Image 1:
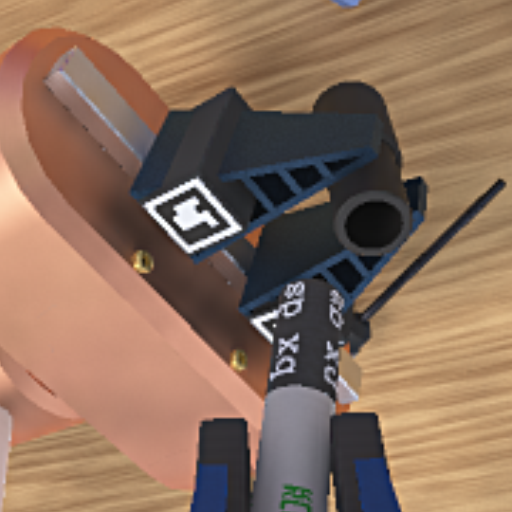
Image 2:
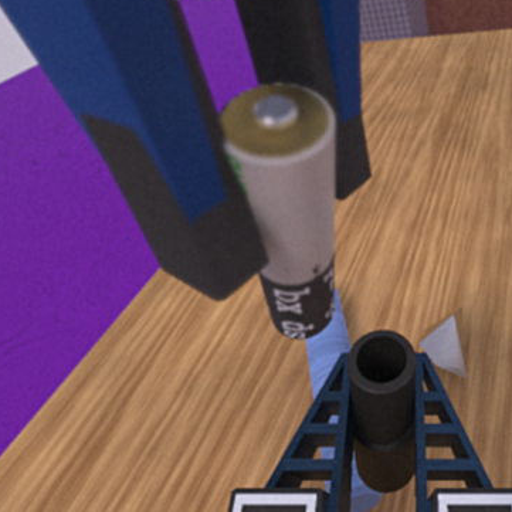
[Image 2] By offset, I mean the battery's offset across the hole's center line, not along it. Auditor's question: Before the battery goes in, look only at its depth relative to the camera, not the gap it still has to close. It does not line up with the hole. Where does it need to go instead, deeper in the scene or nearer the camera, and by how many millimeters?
Deeper in the scene, 5.9 mm

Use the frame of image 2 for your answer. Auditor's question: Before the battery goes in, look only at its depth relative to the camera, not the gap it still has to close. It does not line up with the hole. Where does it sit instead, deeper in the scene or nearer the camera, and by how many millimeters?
Nearer the camera, 5.9 mm

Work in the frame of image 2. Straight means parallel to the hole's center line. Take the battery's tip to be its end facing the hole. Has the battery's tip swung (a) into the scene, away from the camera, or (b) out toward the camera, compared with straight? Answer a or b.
a

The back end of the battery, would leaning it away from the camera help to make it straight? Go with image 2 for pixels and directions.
Yes

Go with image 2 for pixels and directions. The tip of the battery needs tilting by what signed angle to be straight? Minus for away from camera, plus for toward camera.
+16°

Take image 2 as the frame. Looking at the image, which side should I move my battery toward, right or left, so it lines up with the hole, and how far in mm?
Right, 13.5 mm

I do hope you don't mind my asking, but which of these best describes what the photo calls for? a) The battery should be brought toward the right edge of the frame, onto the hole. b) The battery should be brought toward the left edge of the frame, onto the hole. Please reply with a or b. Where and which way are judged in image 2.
a

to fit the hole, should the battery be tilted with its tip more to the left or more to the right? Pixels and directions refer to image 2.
right

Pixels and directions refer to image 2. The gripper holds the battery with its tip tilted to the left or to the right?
The tip is tilted to the left.
